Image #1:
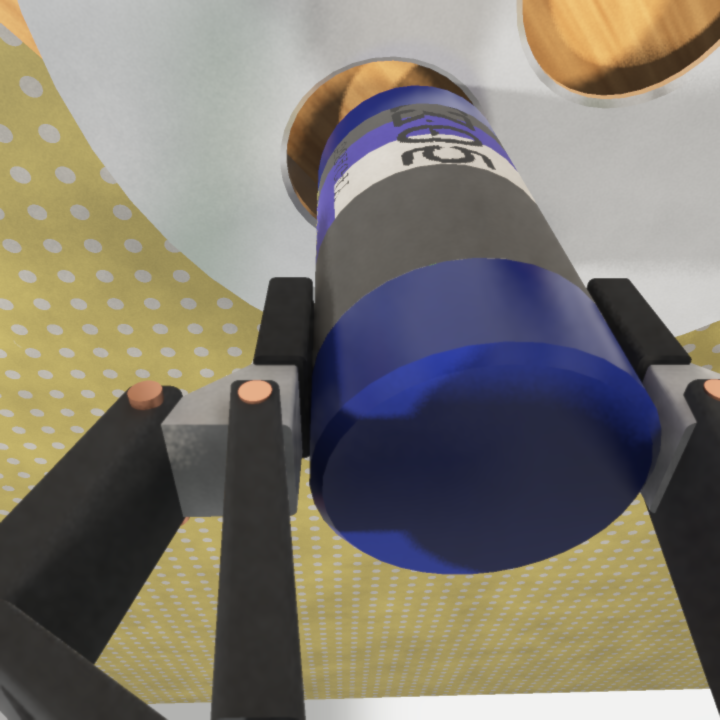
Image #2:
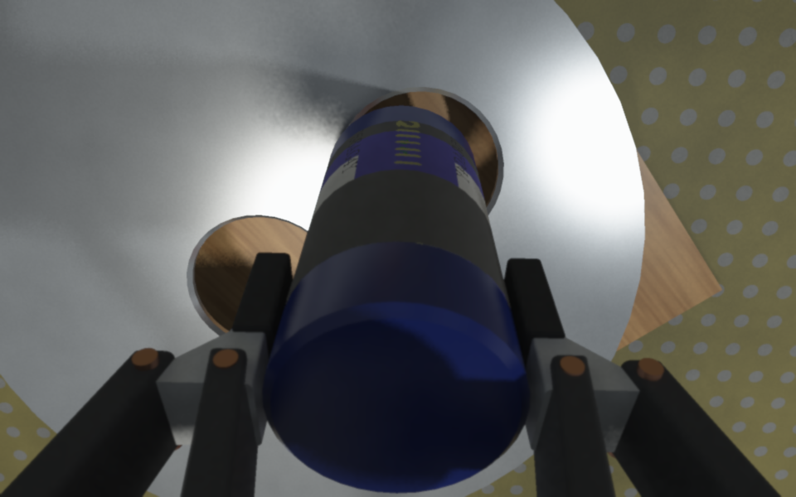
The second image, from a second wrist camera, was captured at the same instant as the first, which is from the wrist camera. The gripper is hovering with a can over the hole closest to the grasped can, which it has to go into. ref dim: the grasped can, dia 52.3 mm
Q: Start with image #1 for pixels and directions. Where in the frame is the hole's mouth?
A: (386, 165)

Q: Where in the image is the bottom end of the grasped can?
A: (409, 179)

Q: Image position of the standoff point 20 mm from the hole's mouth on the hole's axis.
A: (390, 205)

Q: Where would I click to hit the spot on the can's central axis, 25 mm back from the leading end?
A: (419, 220)

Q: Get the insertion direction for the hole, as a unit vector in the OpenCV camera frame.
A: [-0.03, -0.75, 0.66]

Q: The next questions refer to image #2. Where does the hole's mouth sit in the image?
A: (419, 173)

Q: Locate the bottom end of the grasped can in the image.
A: (401, 175)

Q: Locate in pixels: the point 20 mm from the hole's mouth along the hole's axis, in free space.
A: (421, 190)

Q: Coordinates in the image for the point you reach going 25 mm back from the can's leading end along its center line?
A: (401, 209)

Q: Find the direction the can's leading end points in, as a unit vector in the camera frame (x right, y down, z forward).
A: [0.02, -0.53, 0.85]

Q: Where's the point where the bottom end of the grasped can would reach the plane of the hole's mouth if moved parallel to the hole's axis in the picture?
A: (401, 171)

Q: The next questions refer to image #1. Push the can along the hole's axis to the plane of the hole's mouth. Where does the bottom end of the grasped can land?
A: (407, 168)

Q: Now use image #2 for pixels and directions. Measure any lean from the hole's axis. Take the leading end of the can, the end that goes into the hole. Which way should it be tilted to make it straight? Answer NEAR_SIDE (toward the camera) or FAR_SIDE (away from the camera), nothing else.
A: FAR_SIDE

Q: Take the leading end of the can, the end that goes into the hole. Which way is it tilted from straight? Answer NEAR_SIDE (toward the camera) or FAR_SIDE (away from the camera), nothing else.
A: NEAR_SIDE

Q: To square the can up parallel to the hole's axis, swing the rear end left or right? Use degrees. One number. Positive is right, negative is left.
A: 1.3

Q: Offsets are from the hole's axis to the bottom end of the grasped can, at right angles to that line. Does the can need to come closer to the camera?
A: No.

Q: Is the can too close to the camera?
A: Yes.
